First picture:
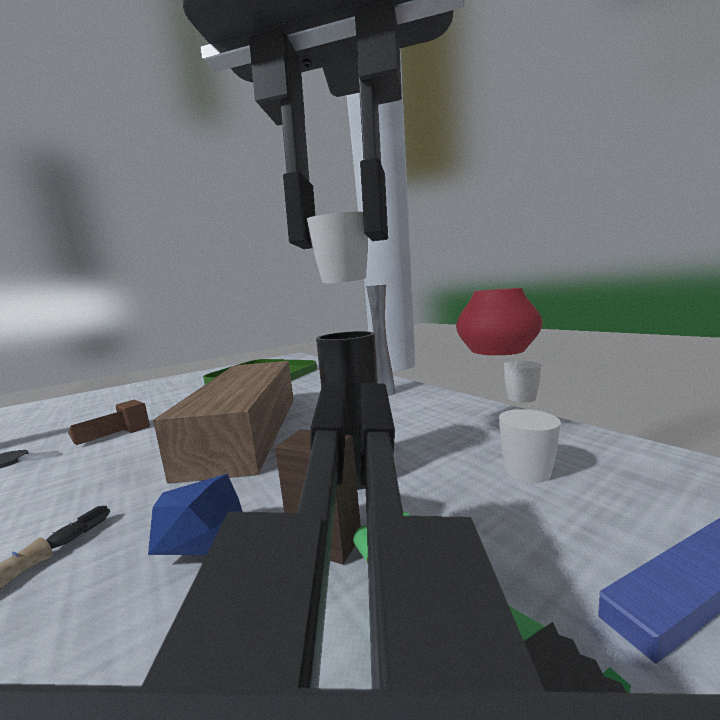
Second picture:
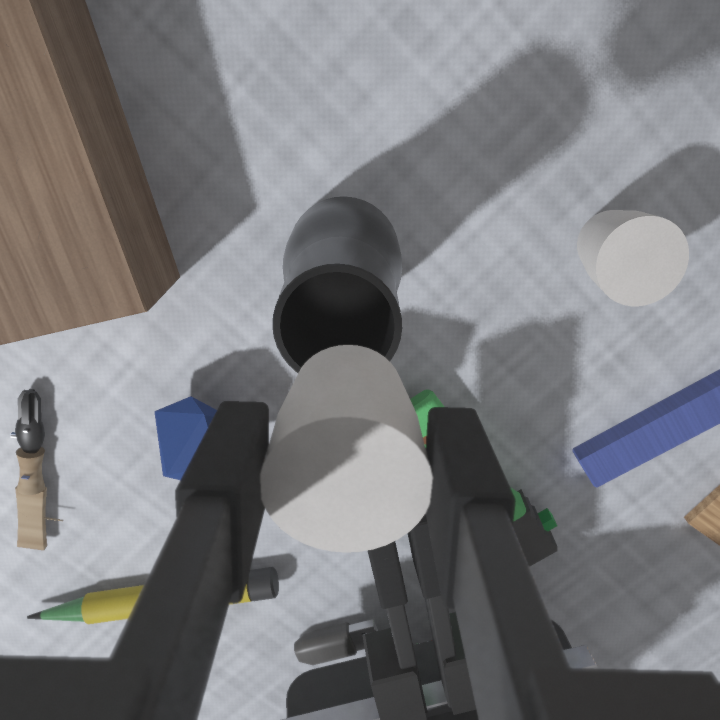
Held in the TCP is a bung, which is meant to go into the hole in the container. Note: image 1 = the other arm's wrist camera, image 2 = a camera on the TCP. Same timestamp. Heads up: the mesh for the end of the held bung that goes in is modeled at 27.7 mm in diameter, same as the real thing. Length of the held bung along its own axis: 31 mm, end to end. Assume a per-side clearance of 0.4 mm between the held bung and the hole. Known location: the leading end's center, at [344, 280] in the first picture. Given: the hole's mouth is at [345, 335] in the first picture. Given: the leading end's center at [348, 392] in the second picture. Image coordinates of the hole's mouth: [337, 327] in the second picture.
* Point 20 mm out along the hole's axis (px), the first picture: [342, 298]
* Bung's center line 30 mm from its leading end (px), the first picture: [337, 217]
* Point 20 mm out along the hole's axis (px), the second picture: [334, 358]
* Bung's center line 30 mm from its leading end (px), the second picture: [346, 485]
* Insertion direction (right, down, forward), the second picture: [0.00, -0.38, 0.93]
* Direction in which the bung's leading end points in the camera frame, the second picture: [0.00, -0.49, 0.87]
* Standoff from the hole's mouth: 29.3 mm
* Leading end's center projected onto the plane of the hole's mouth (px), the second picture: [349, 343]
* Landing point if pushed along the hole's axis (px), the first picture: [349, 336]

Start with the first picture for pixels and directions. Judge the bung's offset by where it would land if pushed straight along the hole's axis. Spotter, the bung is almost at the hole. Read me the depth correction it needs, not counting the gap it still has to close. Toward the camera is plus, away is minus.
-4.7 mm

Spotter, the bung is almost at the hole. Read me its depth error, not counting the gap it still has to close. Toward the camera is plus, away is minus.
+4.7 mm

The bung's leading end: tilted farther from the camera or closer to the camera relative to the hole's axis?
Farther

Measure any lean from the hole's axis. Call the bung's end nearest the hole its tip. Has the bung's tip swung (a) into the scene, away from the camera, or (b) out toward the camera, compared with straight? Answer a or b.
a

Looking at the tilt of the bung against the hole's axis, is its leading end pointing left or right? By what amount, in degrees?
Right, 1.5 deg

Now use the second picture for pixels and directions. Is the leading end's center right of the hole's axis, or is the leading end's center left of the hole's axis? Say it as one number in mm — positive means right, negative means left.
+3.4
